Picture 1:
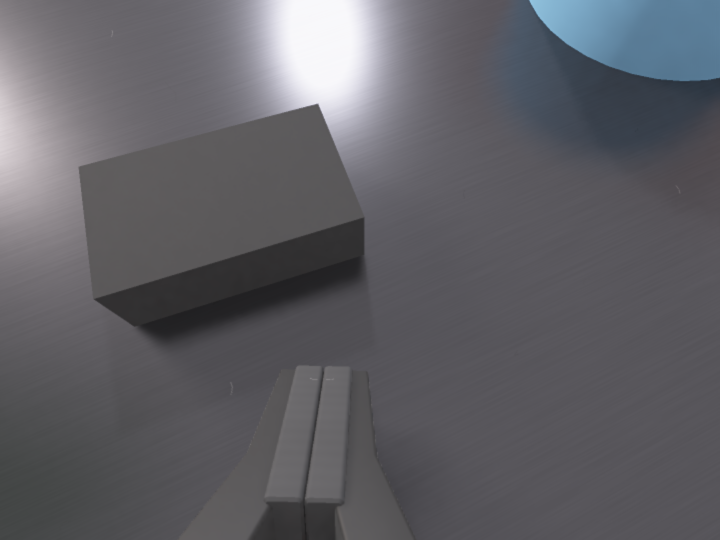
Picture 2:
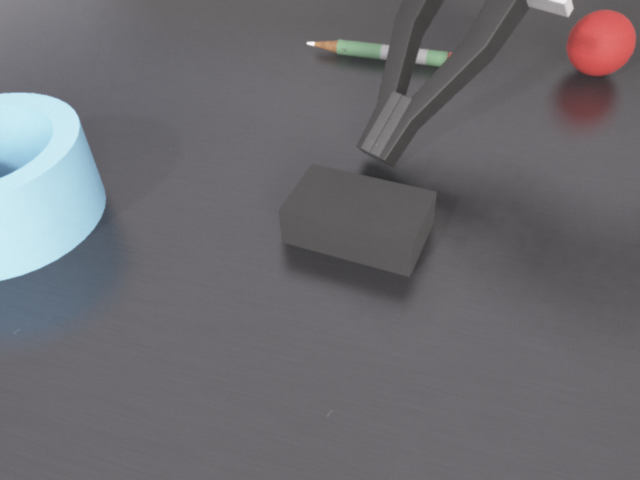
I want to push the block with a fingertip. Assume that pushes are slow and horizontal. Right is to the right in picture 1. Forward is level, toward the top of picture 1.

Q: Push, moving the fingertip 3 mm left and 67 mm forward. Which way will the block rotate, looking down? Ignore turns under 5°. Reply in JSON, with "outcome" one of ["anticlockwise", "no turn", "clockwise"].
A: {"outcome": "anticlockwise"}

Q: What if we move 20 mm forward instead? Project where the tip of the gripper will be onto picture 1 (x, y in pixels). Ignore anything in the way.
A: (327, 317)

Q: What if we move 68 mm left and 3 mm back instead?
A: (51, 405)

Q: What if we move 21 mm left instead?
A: (242, 392)
